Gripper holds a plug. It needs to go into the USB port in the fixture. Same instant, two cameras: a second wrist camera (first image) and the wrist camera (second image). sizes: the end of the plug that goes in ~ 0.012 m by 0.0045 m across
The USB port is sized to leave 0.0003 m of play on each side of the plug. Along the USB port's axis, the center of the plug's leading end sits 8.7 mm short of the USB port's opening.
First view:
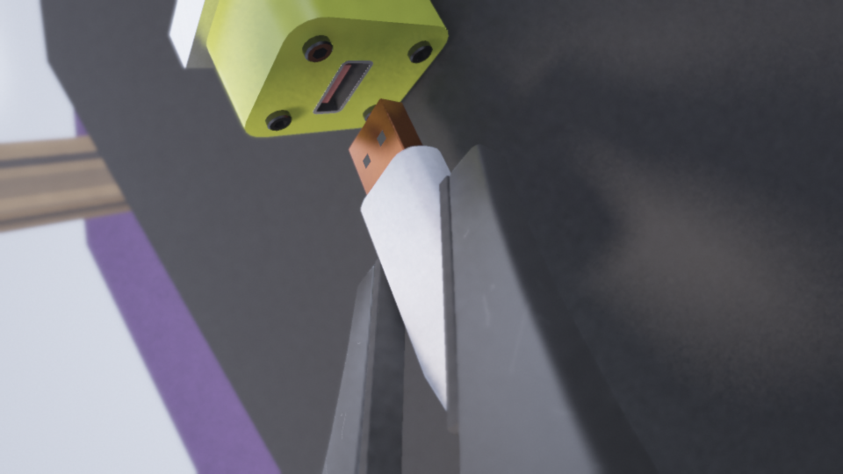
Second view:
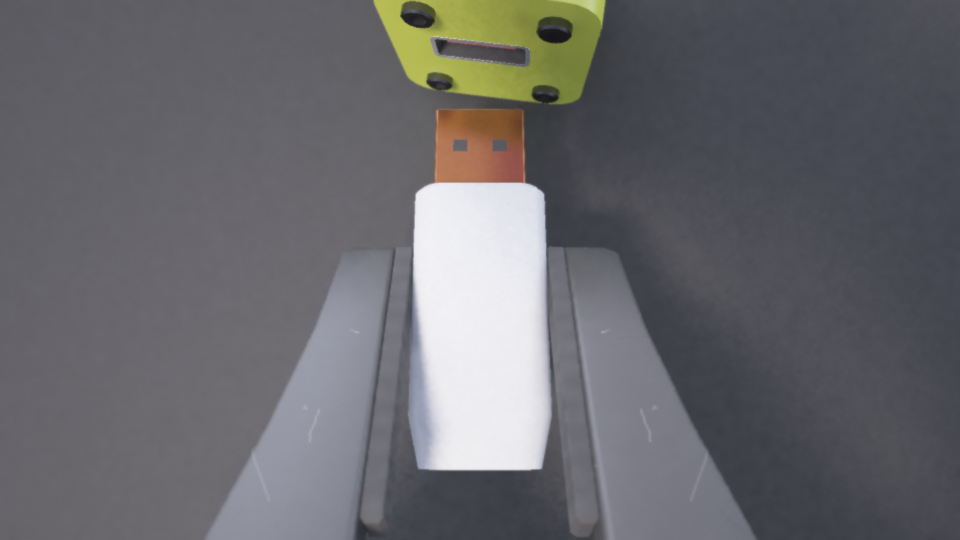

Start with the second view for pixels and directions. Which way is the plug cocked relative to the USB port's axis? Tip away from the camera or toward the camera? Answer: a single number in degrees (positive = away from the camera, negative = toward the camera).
14
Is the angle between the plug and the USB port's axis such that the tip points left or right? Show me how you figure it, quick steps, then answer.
Tip at (479, 117)
30 mm back along its center line: (479, 326)
If it were straight, that would be at (448, 328)
The difference has a component of 29.1 px right
At about 7.58 px/mm, that's 29.1 / 7.58 = 3.8 mm
Its back end leans asin(3.8 / 30) = 7° that way, so its tip points left
Answer: Left
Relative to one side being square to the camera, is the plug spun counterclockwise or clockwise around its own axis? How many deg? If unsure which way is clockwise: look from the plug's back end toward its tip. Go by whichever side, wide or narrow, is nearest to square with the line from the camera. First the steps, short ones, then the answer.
Across its tip, its midline runs from (437, 117) to (522, 117)
Square to the camera, that would run from (437, 117) to (522, 117)
So it's rolled about 0°
Answer: 0°
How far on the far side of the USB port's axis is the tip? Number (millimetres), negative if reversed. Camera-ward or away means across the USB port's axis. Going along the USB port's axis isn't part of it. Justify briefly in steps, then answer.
The second view: tip at (479, 117), USB port at (480, 52)
The first view: tip at (374, 126), USB port at (342, 88)
Let g be the gap along the axis, d the offset away from the second view's camera, and s the offset to the right in the second view
s ≈ 1.2 mm
In the second view it looks 8.5 mm out along the axis: 0.91 g + 0.41 d = 8.5
In the first view it looks 1.9 mm across the axis (right is positive): 0.66 d + 0.76 s = 1.9
Solving: g = 8.7 mm, d = 1.5 mm
Answer: 1.5
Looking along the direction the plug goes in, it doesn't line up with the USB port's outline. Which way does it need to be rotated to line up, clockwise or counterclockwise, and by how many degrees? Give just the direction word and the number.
counterclockwise 2
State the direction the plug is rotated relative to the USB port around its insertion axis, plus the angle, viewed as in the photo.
clockwise, 2°
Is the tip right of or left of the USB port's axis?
Right
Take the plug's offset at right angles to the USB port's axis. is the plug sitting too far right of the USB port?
yes
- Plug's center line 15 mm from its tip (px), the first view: (405, 196)
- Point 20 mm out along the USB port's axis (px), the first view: (393, 188)
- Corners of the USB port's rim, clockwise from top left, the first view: (345, 63), (370, 63), (338, 110), (315, 112)
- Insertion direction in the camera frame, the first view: [-0.45, -0.87, 0.19]
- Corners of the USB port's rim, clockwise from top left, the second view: (434, 38), (525, 48), (525, 64), (438, 54)
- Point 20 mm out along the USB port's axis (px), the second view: (459, 192)
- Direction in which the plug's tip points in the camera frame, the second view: [0.00, -0.96, 0.29]
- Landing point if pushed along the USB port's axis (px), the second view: (488, 58)
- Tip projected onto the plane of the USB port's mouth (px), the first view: (352, 84)
